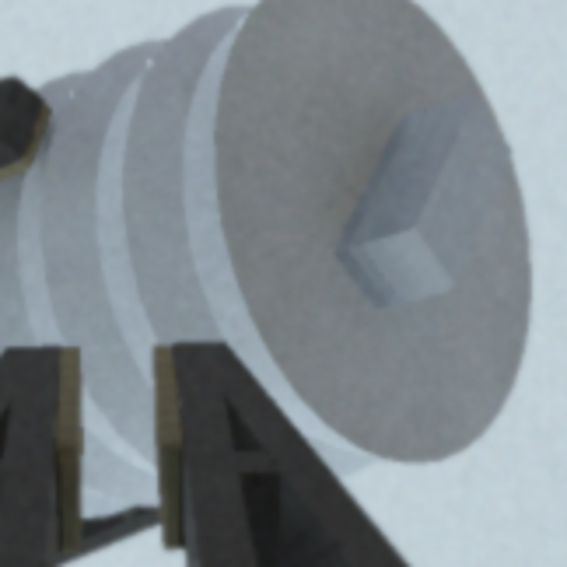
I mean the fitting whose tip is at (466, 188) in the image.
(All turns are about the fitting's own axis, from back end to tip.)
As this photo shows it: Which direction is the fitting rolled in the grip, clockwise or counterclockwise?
Clockwise
